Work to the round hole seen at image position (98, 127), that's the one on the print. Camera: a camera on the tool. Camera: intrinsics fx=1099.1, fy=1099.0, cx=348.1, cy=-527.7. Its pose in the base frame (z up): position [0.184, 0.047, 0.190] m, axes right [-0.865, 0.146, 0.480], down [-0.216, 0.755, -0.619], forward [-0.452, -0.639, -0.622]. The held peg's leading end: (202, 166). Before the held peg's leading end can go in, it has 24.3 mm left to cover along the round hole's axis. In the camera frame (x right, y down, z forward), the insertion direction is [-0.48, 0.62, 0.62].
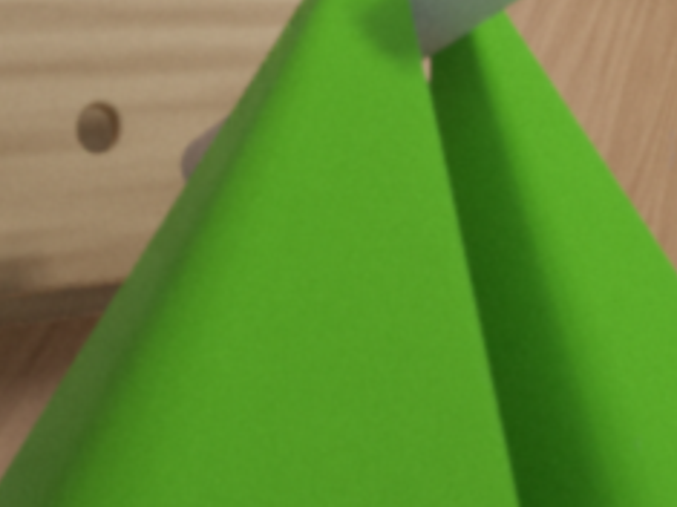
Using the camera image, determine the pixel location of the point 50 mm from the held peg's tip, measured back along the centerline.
(427, 13)

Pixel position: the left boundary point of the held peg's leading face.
(183, 163)

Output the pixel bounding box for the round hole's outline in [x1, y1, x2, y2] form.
[76, 101, 120, 153]

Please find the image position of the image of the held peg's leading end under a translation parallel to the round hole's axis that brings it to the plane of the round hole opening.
(123, 211)

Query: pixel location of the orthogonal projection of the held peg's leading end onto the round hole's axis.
(172, 73)

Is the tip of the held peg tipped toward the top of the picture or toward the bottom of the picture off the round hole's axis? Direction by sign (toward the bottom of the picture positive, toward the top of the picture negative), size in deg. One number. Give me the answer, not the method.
1

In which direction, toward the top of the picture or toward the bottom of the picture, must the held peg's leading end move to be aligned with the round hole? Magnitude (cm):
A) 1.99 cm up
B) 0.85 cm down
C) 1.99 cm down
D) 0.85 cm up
D

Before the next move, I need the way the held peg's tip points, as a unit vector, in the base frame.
[-0.04, 0.02, -1.00]

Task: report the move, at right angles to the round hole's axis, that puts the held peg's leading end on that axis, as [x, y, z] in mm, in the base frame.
[3.1, -9.2, 0.0]

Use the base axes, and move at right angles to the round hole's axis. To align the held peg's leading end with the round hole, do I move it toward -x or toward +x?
+x

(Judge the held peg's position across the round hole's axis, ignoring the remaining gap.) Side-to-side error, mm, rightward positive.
4.6 mm

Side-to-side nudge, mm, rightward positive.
-4.6 mm
